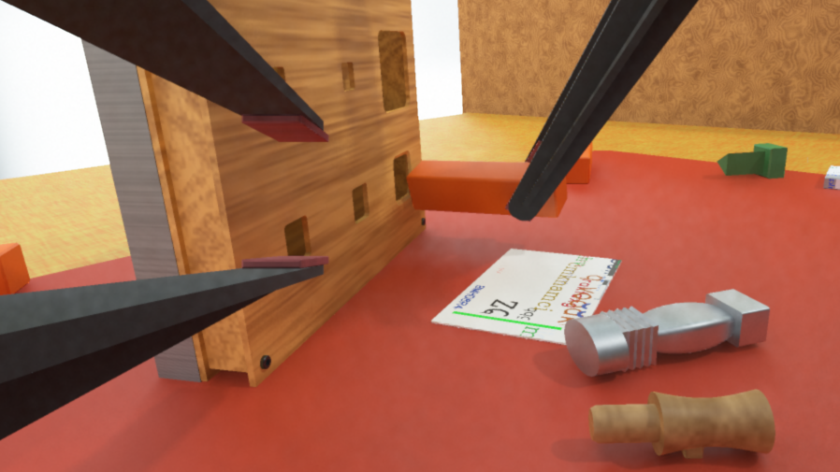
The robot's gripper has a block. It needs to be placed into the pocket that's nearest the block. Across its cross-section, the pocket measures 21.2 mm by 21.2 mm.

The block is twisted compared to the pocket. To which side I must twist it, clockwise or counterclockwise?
Clockwise

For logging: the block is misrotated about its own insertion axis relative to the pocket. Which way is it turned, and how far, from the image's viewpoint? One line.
counterclockwise 16 degrees

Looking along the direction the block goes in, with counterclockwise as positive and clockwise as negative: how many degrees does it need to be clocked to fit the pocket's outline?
-16°

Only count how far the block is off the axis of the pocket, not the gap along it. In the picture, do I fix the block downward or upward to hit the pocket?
Fix it upward in the picture.

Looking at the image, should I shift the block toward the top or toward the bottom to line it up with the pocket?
Shift it toward the top of the image.

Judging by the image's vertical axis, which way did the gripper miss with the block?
Down

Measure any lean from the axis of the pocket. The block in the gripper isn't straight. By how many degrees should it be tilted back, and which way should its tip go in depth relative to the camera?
9°, tip toward the camera

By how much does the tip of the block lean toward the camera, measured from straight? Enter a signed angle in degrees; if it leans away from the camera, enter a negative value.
-9°

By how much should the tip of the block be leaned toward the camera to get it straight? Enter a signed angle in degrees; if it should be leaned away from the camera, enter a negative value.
9°

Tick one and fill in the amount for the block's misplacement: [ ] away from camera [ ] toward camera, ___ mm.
Away from camera, 11.0 mm
